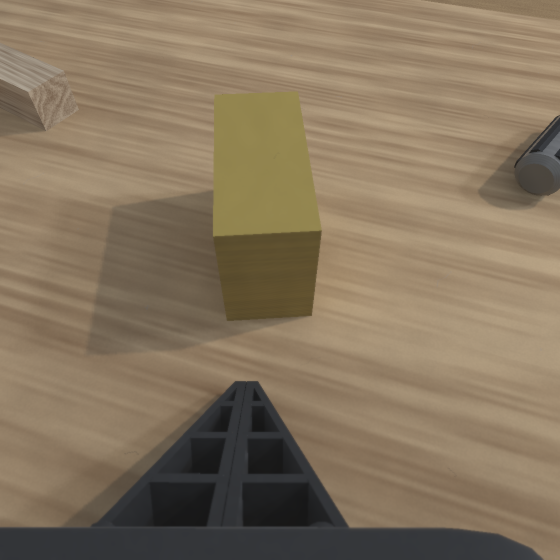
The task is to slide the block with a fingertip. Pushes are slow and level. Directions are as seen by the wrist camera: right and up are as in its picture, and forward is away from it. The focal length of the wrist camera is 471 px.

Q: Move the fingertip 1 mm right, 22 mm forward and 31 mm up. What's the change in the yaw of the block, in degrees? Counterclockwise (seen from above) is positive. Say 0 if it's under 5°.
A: 0
